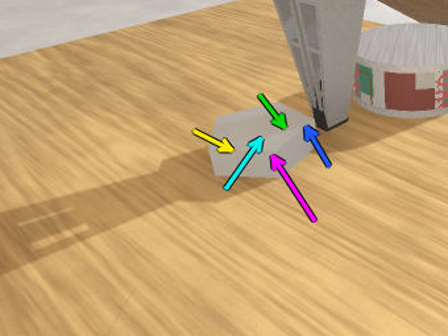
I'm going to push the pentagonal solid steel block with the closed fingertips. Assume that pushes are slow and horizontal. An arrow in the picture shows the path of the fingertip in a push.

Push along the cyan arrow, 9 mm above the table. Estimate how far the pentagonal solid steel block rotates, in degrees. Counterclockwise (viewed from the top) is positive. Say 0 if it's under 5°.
0
